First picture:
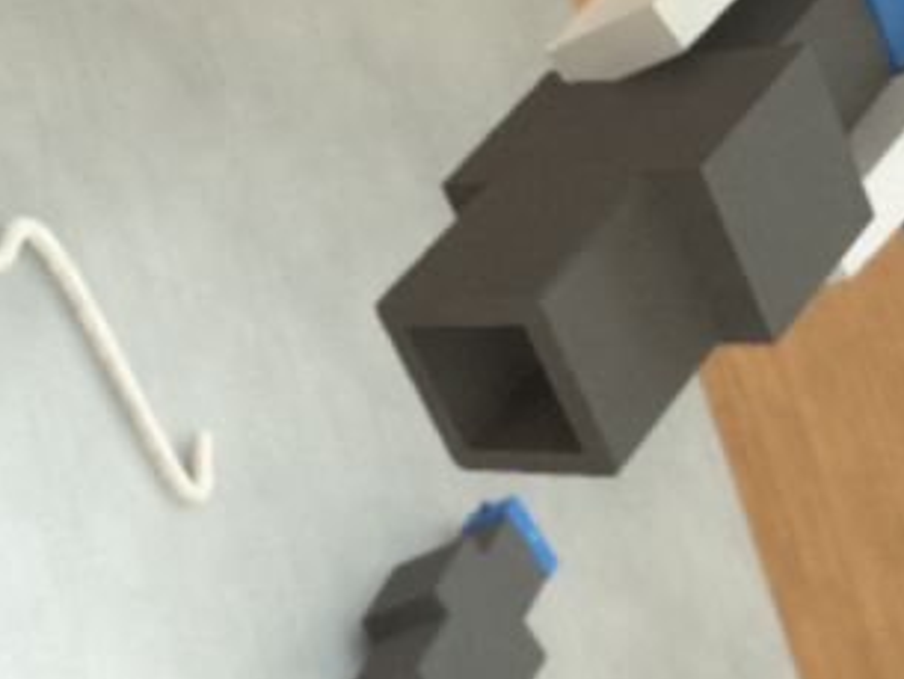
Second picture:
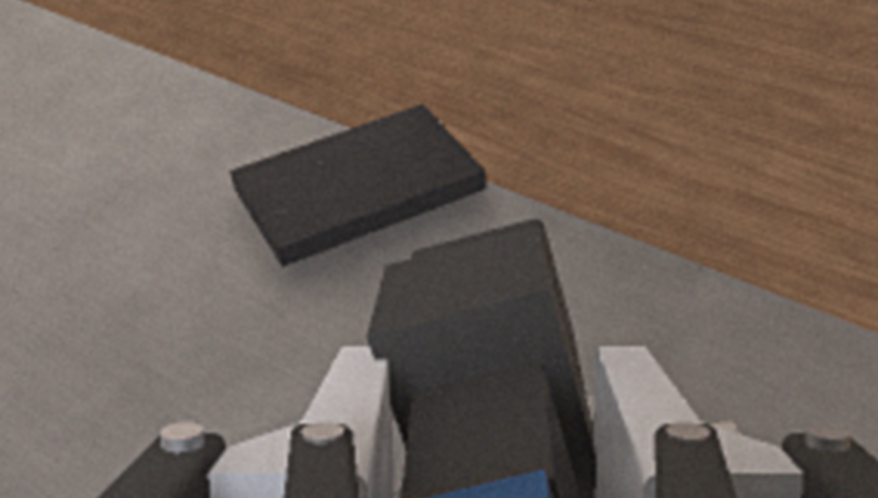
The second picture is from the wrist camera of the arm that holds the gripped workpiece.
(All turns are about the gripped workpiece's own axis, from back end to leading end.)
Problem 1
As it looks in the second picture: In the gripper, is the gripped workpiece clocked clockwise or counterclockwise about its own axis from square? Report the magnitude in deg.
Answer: 16.2° counterclockwise
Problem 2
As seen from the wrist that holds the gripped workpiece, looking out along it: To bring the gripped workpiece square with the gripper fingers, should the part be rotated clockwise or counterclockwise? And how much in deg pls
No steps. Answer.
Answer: 16.2° clockwise
